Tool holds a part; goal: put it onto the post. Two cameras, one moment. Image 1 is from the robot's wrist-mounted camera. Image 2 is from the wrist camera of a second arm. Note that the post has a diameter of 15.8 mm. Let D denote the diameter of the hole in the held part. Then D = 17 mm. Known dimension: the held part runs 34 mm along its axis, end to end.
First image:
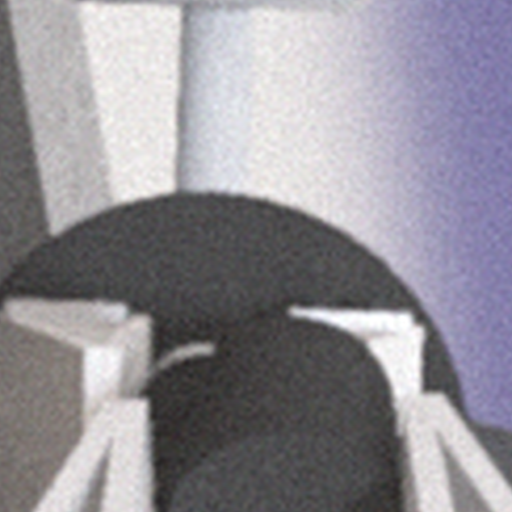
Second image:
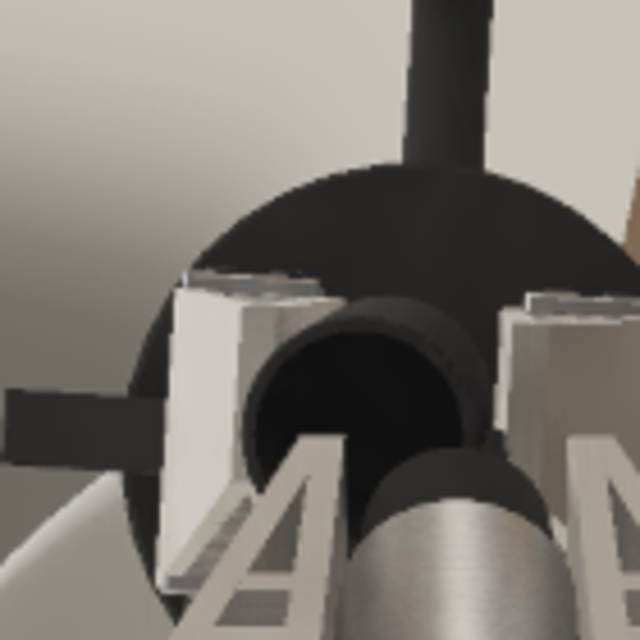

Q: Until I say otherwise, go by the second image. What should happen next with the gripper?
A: Tilt the part's rear end 3° to the left and 20° toward the viewer, pivoting on its leading end. Move the part 8.0 mm to the right and 0.5 mm away from the viewer. Then slide it straight on.
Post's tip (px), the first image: (205, 423)
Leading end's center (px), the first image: (292, 413)
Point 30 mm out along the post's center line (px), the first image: (206, 410)
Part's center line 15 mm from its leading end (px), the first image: (289, 468)
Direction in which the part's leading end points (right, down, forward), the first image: [0.03, -0.29, 0.96]
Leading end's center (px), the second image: (358, 435)
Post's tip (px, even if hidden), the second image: (457, 486)
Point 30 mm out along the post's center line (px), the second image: (457, 330)
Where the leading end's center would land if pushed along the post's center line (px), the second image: (355, 477)
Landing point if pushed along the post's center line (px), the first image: (289, 416)
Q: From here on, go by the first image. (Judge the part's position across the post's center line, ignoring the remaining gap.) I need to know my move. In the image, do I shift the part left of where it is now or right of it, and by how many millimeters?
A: Left of it, 8.0 mm
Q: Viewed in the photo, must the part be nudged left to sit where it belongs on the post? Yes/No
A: Yes
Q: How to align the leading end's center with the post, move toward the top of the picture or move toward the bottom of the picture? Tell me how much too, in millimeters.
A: 0.6 mm down
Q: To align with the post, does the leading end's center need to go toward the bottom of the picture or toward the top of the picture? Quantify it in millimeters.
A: 0.6 mm down
